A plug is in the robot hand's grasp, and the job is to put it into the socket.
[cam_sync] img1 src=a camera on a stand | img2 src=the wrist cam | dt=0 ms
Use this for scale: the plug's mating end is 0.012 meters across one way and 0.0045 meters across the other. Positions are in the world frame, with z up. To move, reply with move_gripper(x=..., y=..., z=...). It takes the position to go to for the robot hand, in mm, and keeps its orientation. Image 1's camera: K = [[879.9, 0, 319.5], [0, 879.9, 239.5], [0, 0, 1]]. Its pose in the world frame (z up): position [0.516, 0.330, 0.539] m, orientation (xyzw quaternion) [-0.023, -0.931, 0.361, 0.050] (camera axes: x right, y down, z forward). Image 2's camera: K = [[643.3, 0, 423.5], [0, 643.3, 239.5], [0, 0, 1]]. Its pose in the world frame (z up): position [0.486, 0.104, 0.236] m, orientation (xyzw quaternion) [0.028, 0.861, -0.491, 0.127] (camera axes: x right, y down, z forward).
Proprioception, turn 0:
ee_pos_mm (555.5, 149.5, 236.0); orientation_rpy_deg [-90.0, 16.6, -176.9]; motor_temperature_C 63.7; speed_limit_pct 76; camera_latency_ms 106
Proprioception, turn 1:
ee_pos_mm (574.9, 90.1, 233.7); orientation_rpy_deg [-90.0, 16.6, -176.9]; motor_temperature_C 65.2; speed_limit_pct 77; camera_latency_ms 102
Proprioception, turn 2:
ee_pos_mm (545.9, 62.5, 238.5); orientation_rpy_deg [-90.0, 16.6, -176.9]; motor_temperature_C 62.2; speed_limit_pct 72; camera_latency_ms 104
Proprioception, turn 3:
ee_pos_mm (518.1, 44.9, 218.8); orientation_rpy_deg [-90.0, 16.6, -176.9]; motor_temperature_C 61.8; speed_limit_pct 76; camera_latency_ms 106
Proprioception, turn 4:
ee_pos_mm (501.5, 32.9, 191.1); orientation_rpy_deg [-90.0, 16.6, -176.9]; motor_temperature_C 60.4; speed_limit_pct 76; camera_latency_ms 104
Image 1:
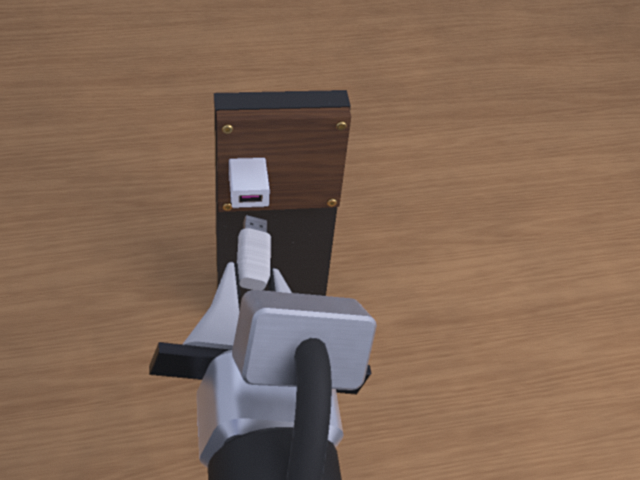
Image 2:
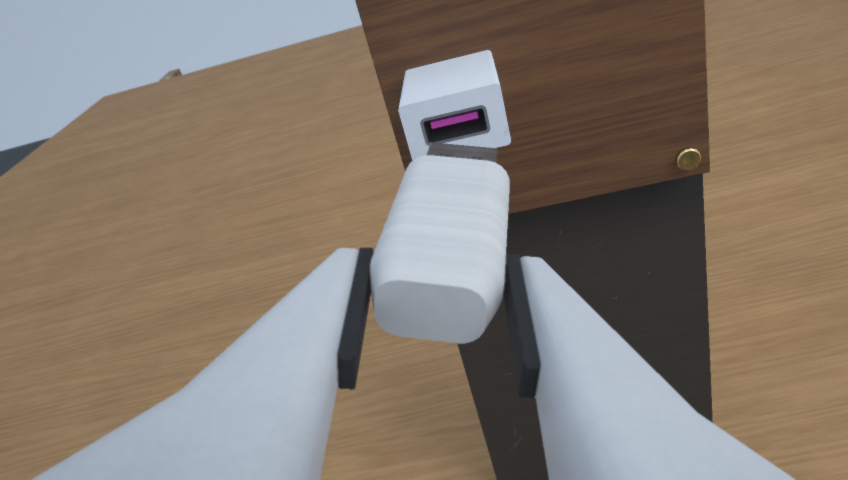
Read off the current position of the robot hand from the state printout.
(501.5, 32.9, 191.1)
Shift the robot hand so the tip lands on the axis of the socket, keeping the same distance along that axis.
move_gripper(x=502.7, y=33.0, z=190.7)
